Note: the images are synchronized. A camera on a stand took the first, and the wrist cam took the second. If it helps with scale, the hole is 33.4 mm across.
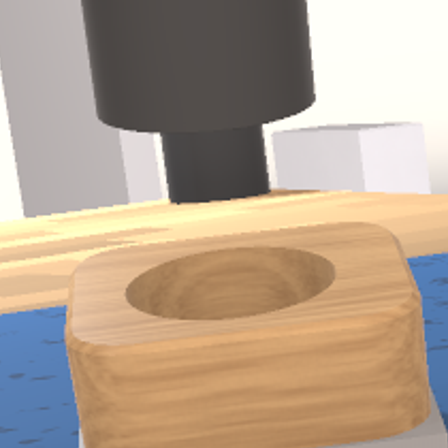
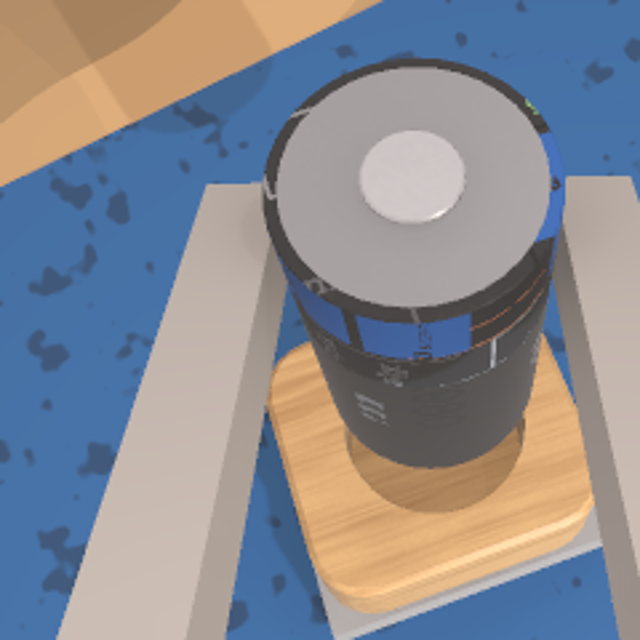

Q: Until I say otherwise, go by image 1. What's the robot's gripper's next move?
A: It's lined up and straight, so slide it straight in.
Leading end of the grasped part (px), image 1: [207, 108]
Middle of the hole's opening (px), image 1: [231, 281]
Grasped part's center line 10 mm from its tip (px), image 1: [199, 41]
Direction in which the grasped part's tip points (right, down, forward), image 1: [0.04, 0.90, 0.42]
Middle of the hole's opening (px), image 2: [433, 421]
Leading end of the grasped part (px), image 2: [431, 366]
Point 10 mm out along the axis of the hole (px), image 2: [432, 403]
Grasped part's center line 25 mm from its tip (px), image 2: [425, 307]
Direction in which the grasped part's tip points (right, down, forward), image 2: [0.05, 0.47, 0.88]
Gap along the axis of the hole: 28.0 mm
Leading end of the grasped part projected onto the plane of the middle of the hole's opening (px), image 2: [434, 421]
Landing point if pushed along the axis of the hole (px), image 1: [231, 281]
